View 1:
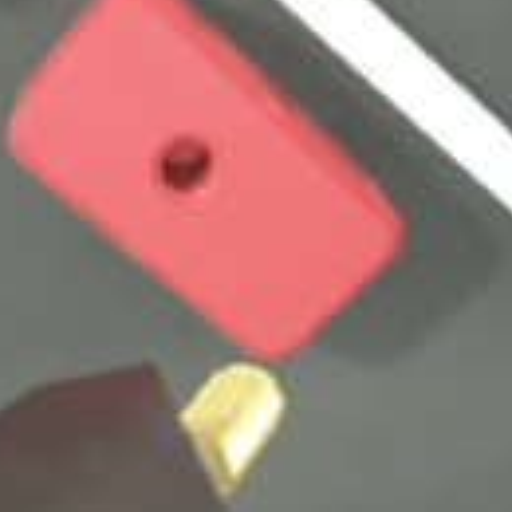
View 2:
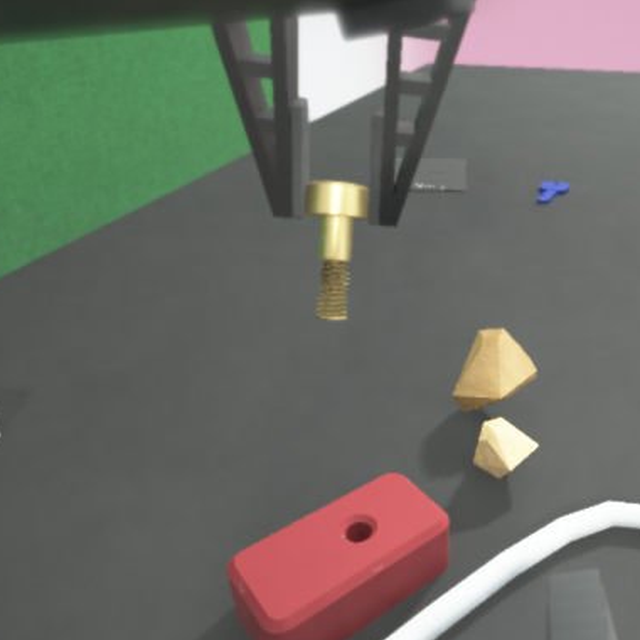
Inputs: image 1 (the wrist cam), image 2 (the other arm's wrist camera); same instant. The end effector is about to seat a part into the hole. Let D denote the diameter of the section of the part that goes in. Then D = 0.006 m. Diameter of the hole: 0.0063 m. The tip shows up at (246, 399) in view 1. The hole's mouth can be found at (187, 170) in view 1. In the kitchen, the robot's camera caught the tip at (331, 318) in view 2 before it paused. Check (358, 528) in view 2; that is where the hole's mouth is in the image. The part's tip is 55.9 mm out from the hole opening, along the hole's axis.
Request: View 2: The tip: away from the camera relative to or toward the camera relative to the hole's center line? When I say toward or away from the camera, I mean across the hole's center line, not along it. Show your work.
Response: View 2: tip at (331, 318), hole at (358, 528)
View 1: tip at (246, 399), hole at (187, 170)
Let g be the gap along the axis, d the offset away from view 2's camera, and s the offset to the right in view 2
s ≈ -1.2 mm
In view 2 it looks 38.1 mm out along the axis: 0.7 g + 0.72 d = 38.1
In view 1 it looks 1.6 mm across the axis (right is positive): -0.99 d - 0.17 s = 1.6
Solving: g = 55.9 mm, d = -1.4 mm
Final answer: Toward
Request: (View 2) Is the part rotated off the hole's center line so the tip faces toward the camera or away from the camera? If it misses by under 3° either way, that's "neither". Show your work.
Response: If it were straight, the part would be seen about 63° from end-on
It's seen about 85° from end-on
Its back end leans 85 - 63 = 22° away from the camera, so its tip points toward the camera
Final answer: Toward
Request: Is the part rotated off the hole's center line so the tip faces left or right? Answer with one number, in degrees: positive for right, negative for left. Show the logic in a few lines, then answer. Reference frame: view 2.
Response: Tip at (331, 318)
20 mm back along its center line: (337, 211)
If it were straight, that would be at (321, 216)
The difference has a component of 17.1 px right
At about 5.74 px/mm, that's 17.1 / 5.74 = 3.0 mm
Its back end leans asin(3.0 / 20) = 9° that way, so its tip points left
Final answer: -9
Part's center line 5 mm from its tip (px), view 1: (224, 428)
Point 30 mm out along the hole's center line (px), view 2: (348, 424)
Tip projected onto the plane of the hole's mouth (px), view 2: (353, 533)
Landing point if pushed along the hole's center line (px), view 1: (201, 175)
